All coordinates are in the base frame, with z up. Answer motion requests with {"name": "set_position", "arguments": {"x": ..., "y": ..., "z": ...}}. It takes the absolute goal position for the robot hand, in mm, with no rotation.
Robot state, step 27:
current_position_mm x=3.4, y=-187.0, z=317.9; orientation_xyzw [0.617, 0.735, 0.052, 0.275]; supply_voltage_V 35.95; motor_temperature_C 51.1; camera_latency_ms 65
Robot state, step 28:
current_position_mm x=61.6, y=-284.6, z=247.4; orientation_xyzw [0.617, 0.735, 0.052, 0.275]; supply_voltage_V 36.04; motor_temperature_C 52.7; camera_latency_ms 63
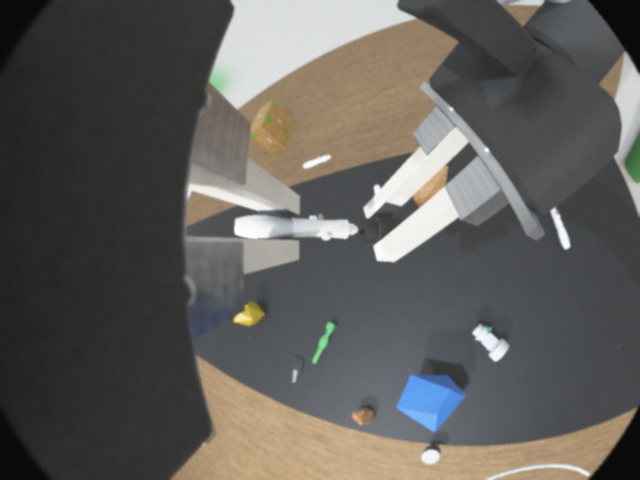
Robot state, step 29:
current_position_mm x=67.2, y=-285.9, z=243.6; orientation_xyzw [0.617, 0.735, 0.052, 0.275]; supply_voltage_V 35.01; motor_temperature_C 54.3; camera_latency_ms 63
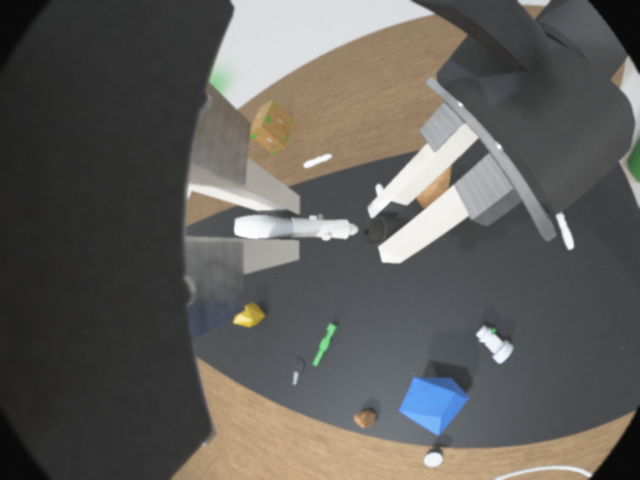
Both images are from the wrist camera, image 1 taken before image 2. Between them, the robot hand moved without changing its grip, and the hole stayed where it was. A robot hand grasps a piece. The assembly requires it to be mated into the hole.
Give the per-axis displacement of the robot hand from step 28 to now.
x=5.6, y=-1.3, z=-3.8
